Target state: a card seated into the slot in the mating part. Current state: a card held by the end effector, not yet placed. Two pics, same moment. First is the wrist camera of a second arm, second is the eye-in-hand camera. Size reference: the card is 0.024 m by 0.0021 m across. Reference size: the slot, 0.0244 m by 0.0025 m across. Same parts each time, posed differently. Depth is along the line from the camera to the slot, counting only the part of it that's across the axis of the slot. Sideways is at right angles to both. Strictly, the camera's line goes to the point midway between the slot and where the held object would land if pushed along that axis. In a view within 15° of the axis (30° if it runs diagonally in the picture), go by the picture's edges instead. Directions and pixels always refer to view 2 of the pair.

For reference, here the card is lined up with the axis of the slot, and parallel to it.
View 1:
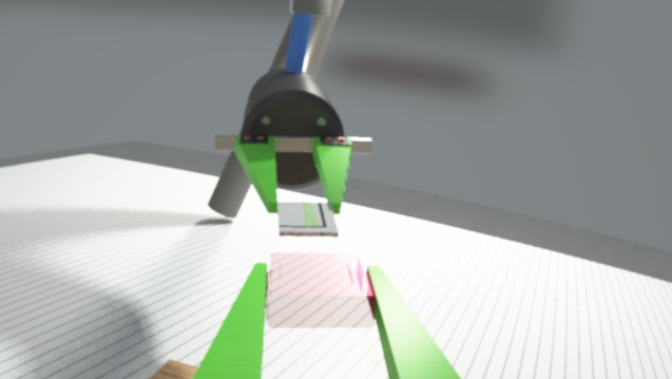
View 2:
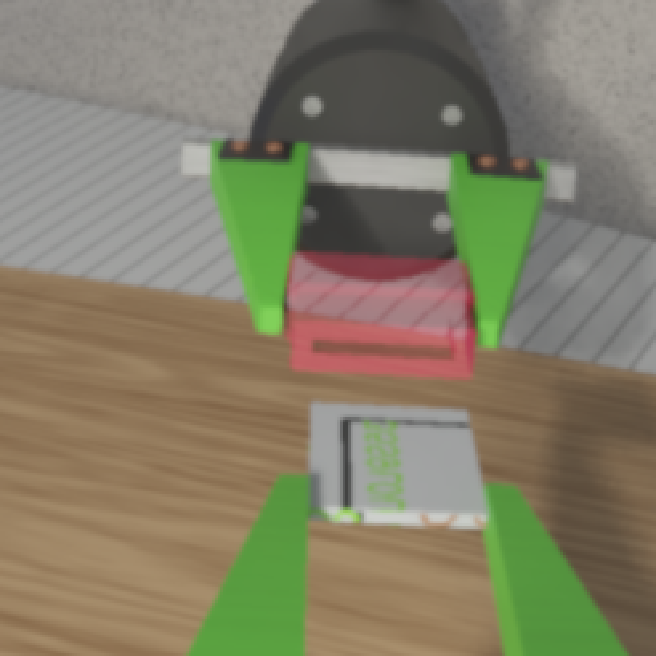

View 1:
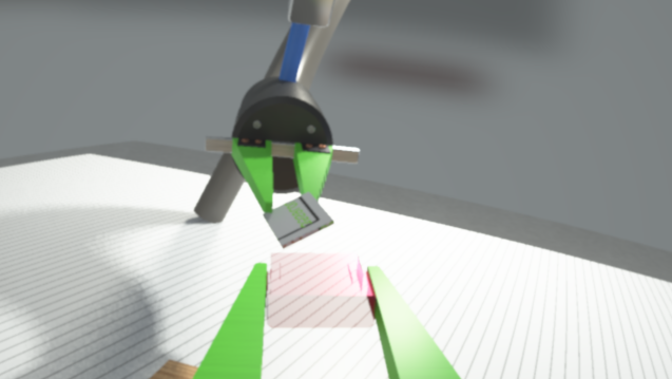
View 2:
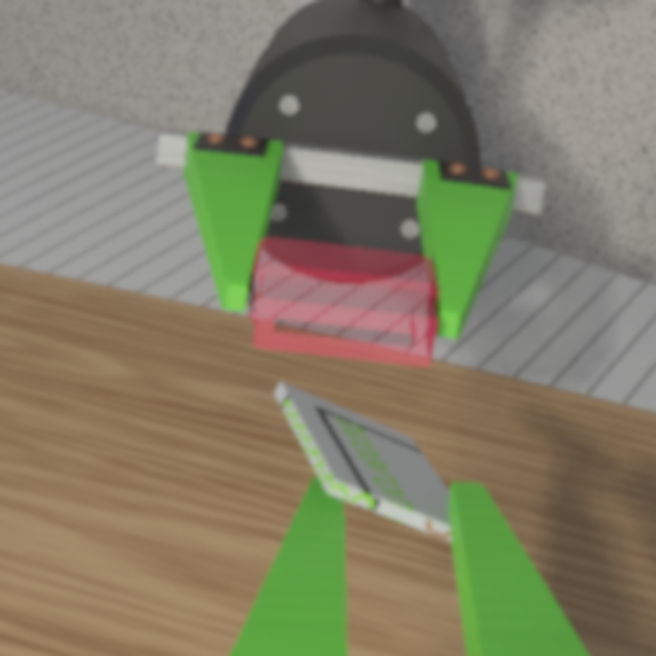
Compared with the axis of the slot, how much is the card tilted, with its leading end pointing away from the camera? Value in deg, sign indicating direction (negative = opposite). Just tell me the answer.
-2
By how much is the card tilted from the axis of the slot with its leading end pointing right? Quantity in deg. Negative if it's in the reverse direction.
-15
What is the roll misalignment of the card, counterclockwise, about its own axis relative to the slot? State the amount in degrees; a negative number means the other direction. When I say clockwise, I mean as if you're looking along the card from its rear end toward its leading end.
-23
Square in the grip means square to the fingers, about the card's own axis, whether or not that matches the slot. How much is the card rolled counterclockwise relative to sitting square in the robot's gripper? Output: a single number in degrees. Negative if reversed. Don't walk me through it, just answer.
-27
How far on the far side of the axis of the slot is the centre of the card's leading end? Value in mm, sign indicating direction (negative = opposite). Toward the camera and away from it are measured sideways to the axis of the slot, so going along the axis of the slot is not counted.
2
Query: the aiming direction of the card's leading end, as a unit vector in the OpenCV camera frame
[-0.24, -0.47, 0.85]

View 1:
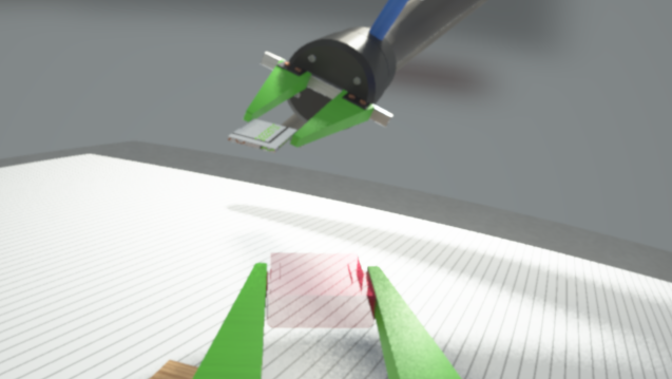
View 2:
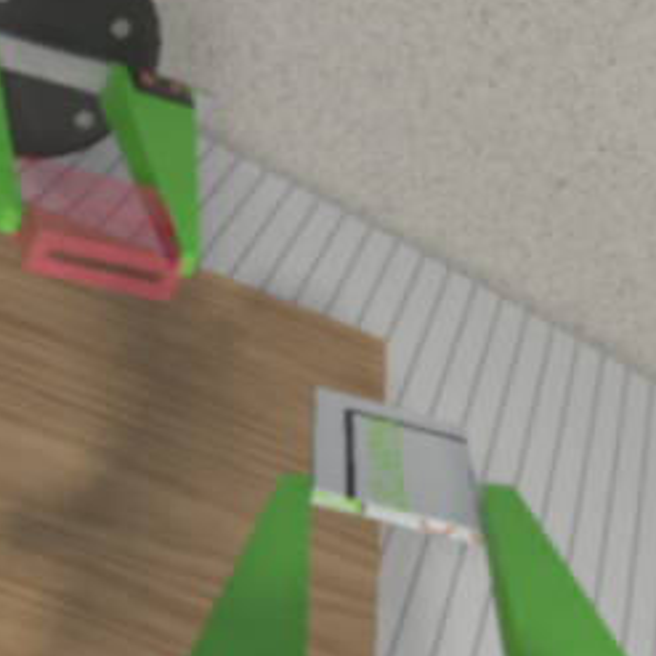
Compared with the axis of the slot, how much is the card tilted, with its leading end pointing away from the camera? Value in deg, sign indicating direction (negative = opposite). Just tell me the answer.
17
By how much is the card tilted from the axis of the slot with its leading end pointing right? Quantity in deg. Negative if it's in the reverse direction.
13
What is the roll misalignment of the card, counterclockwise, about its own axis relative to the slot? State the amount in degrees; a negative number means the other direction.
8
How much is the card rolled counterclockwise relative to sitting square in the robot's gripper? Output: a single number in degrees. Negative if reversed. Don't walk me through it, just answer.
-13
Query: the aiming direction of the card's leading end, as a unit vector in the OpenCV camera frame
[0.02, -0.49, 0.87]

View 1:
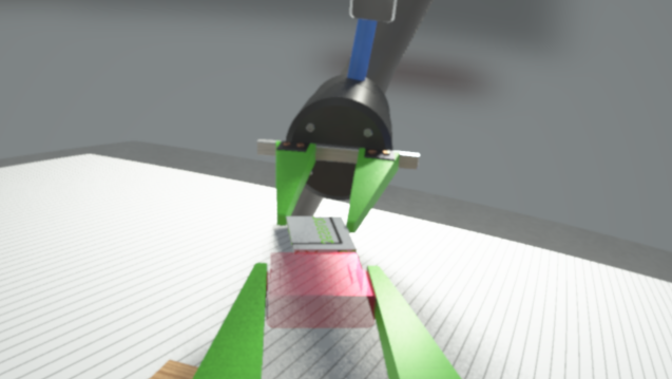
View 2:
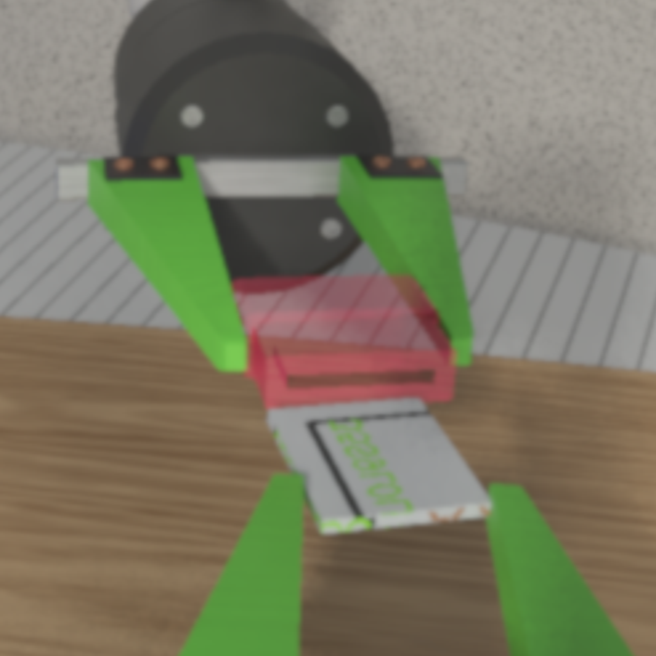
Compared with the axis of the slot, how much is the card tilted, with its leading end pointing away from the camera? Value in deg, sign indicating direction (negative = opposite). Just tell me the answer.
-2
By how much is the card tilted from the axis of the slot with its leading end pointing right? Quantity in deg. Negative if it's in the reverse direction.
-2
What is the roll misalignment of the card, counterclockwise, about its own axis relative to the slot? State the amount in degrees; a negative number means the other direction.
1
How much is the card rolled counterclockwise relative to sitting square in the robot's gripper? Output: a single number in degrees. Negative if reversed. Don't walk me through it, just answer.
0
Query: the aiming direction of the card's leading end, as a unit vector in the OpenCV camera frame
[-0.25, -0.50, 0.83]
